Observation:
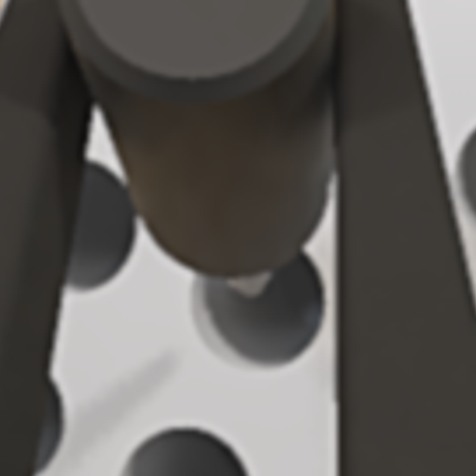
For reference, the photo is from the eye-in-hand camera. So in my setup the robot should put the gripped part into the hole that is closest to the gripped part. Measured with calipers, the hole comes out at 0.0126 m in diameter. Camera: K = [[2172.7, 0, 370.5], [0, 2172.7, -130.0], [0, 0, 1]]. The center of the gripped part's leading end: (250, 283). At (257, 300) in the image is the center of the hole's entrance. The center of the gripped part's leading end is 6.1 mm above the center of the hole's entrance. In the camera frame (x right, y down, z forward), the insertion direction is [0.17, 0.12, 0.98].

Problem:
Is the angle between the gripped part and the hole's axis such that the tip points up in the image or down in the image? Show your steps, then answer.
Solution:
Tip at (250, 283)
50 mm back along its center line: (226, 146)
If it were straight, that would be at (80, 337)
The difference has a component of 190.6 px up in the image
At about 15.53 px/mm, that's 190.6 / 15.53 = 12.3 mm
Its tail end leans asin(12.3 / 50) = 14° that way, so its tip points down in the image
Answer: Down
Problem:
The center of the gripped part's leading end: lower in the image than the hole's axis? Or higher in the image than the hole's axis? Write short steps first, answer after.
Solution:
Tip at (250, 283), hole at (257, 300)
Gap along the axis ≈ 6.1 mm
Pushed straight in, it lands at (265, 278)
Its miss has a component of 22.5 px up in the image
Scale that way ≈ 11.29 px/mm
Offset = 22.5 / 11.29 = 2.0 mm
Answer: Higher
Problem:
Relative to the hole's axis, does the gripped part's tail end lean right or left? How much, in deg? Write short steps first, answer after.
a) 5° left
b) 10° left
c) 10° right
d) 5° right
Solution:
Tip at (250, 283)
50 mm back along its center line: (226, 146)
If it were straight, that would be at (80, 337)
The difference has a component of 134.4 px right
At about 14.86 px/mm, that's 134.4 / 14.86 = 9.0 mm
Its tail end leans asin(9.0 / 50) = 10° that way, so its tip points left
Answer: c
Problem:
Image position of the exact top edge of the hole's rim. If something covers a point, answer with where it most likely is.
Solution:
(258, 230)
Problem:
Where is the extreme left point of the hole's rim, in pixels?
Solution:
(190, 299)
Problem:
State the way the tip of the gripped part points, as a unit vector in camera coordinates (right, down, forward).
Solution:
[-0.02, 0.36, 0.93]
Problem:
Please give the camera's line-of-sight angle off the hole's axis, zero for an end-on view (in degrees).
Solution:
13°
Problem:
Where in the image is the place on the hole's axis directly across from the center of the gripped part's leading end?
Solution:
(242, 306)
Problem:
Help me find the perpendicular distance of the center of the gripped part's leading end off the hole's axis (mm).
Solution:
2.1 mm
